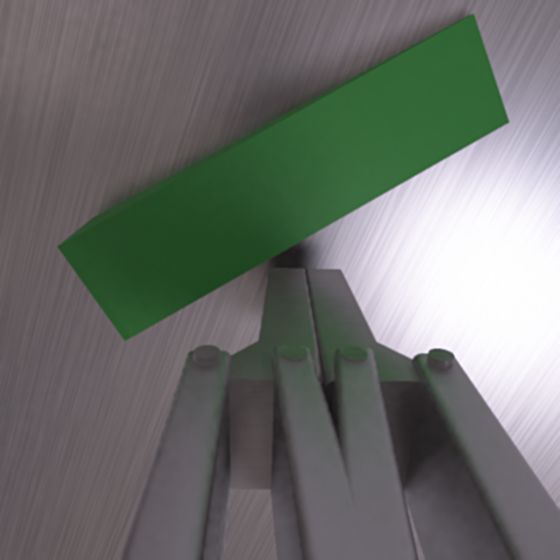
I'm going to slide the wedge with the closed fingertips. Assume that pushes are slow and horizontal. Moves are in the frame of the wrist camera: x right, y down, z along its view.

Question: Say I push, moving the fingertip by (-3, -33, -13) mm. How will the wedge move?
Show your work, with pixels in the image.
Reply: The push goes from (303, 309) to (292, 179).
In the image, it goes mostly up.
The center of mass is at (243, 202).
The push's line passes right of the center of mass.
Pushing up, right of the center of mass, turns it counterclockwise.
Answer: It slides, and turns counterclockwise by about 35° (seen from above).

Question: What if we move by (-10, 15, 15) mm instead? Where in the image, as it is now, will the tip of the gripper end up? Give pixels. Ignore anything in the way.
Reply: (269, 356)
